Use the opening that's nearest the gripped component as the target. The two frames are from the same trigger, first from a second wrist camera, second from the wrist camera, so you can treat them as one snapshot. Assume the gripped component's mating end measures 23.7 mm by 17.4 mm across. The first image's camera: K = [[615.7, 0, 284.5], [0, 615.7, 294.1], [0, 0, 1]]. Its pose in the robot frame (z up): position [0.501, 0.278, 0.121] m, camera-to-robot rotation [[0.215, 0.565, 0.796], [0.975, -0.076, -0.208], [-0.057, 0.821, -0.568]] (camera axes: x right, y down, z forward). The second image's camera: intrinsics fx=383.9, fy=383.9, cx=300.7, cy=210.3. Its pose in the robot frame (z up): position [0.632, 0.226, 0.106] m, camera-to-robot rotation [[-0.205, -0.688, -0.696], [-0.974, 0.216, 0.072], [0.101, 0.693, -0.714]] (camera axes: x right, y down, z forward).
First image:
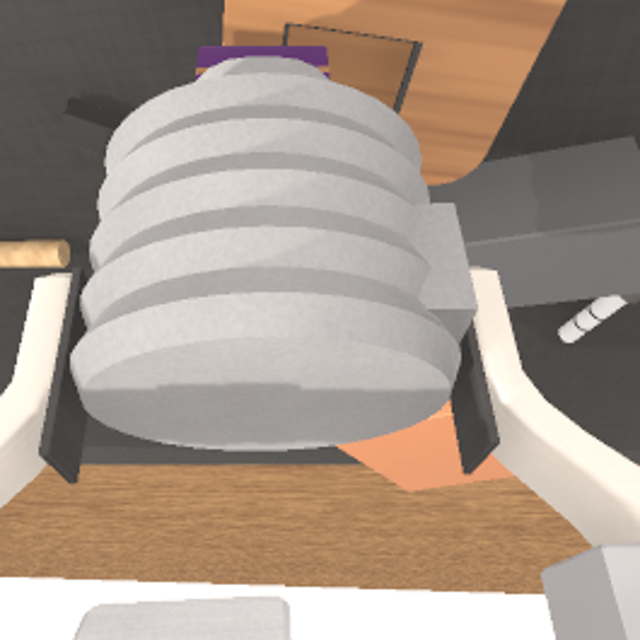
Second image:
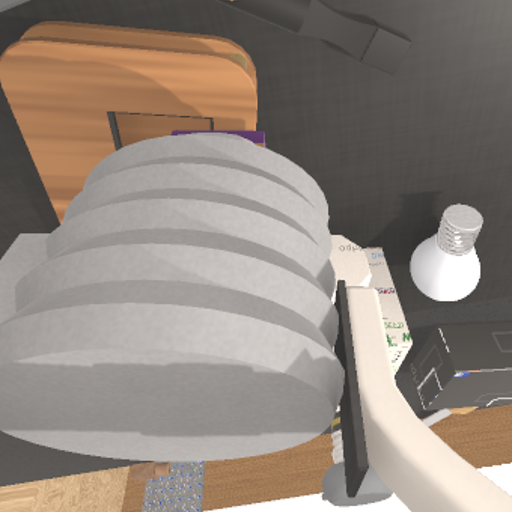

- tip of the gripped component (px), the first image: [263, 82]
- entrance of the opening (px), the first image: [344, 78]
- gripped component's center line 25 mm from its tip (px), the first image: [264, 176]
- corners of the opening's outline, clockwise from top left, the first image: [289, 27], [416, 46], [391, 121], [278, 106]
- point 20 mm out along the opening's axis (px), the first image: [343, 145]
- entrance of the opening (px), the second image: [165, 147]
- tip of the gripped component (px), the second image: [223, 156]
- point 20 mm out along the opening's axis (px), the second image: [152, 194]
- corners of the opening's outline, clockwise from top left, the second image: [111, 114], [209, 120], [211, 174], [124, 171]
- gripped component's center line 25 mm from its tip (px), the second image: [208, 218]
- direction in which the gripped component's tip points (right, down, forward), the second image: [-0.02, -0.66, 0.75]
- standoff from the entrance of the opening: 4 mm
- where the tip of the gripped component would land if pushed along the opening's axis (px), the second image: [224, 148]
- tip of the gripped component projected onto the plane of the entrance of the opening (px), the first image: [265, 69]
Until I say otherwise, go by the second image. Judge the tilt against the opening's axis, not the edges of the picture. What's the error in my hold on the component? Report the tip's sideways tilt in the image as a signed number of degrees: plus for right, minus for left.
5°
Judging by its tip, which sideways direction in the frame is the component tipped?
Right
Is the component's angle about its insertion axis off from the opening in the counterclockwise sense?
Yes.
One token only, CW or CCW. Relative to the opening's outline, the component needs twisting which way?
CW
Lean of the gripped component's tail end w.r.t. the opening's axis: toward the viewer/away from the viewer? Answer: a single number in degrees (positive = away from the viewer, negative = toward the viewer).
-1
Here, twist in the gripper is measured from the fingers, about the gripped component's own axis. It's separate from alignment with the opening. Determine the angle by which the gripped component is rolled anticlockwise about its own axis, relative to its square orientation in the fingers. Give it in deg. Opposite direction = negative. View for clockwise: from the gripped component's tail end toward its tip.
0
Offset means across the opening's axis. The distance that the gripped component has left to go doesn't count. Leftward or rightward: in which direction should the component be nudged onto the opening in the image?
Leftward
